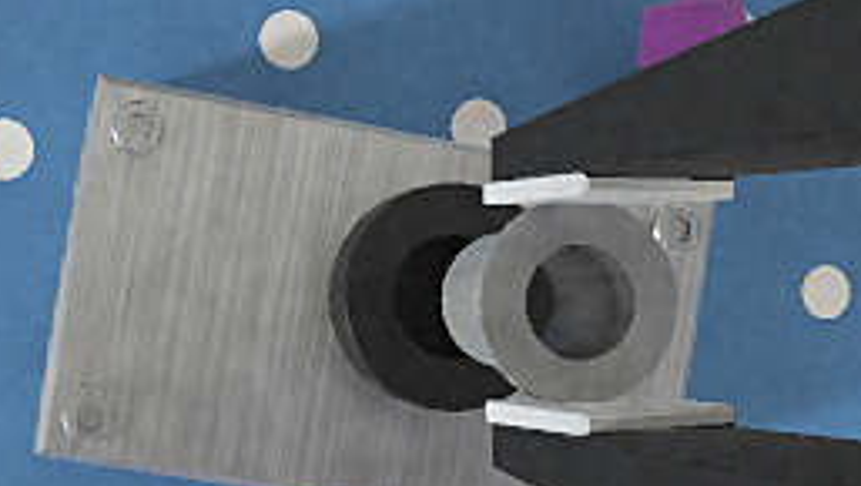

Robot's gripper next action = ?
It's lined up and straight, so guide it straight in.
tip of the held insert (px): (506, 299)
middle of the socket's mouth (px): (456, 297)
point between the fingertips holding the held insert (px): (557, 301)
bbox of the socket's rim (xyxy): [395, 234, 516, 359]
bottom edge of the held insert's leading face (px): (506, 366)
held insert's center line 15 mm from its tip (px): (552, 301)
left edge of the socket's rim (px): (395, 297)
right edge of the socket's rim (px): (516, 297)
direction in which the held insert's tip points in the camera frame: [-0.31, -0.02, 0.95]
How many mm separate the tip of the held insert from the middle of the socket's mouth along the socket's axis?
Unclear when looking along the axis: about 10 to 30 mm. A side view would help.
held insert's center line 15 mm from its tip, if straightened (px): (551, 301)
